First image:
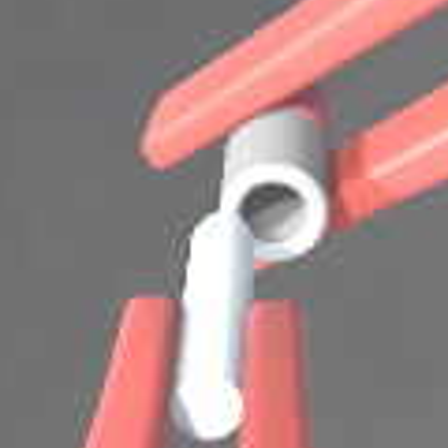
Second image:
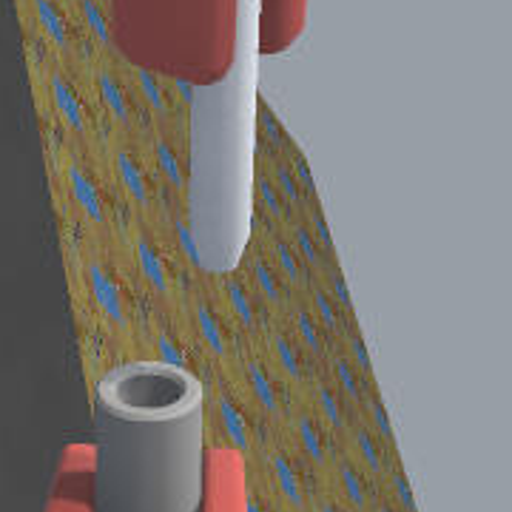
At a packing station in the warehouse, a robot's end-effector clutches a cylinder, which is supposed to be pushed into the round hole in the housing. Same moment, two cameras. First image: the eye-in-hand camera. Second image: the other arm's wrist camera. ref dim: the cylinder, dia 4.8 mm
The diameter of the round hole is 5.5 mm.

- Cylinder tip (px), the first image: [224, 227]
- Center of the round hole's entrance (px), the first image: [273, 215]
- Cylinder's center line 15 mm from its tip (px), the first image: [216, 316]
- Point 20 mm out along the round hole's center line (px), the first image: [268, 327]
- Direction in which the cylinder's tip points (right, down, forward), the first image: [0.03, -0.47, 0.88]
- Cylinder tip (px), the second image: [218, 263]
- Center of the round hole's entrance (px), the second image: [148, 387]
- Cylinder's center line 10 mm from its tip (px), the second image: [222, 147]
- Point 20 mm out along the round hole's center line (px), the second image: [149, 166]
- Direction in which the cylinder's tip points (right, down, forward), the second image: [-0.03, 0.82, 0.57]
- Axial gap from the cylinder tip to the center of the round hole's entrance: 12 mm
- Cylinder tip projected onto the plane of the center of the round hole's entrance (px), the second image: [214, 386]
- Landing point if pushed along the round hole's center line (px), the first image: [230, 168]

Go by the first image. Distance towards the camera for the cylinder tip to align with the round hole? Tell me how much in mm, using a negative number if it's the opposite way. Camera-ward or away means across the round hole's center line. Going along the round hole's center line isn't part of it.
-4
